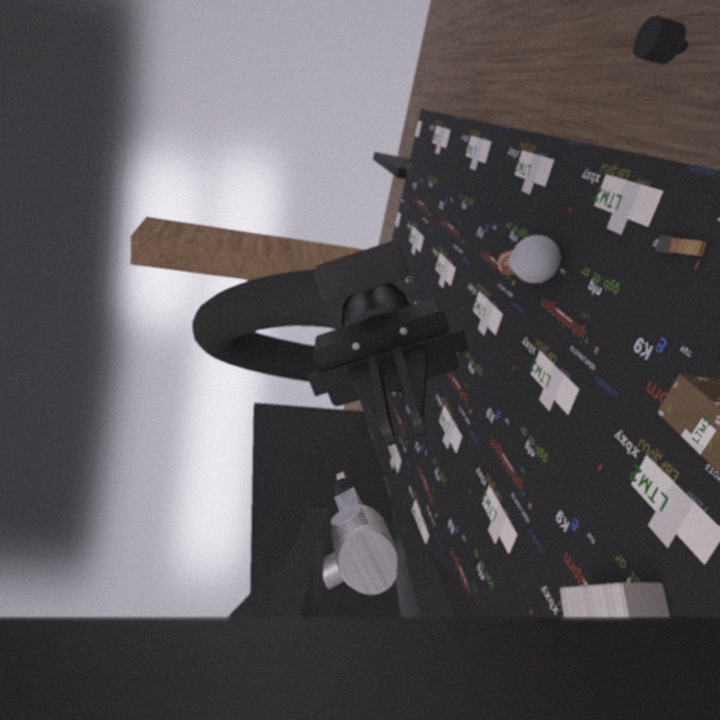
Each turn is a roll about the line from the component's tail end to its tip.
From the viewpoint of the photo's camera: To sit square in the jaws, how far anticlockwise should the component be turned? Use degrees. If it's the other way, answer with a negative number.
-27
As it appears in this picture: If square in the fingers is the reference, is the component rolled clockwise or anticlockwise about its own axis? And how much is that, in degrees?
anticlockwise, 27°
